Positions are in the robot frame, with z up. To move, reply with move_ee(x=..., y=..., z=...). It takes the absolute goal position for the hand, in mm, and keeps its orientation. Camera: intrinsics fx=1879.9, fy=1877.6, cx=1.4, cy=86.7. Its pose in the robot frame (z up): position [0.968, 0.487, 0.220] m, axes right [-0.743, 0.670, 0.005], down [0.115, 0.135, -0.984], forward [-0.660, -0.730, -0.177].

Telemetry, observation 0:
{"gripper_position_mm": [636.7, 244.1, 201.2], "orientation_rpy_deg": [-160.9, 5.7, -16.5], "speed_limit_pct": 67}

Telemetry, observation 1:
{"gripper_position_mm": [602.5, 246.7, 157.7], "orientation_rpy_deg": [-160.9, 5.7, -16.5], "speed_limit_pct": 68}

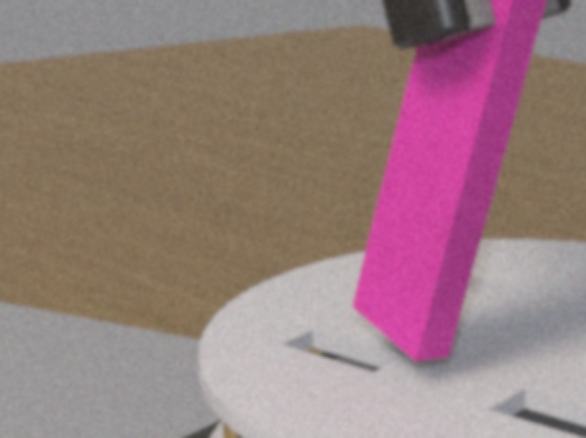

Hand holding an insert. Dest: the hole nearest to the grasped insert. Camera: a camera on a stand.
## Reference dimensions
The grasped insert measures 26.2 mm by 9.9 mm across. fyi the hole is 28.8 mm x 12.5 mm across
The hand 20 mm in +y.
move_ee(x=602.5, y=266.7, z=157.7)
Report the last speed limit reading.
68%
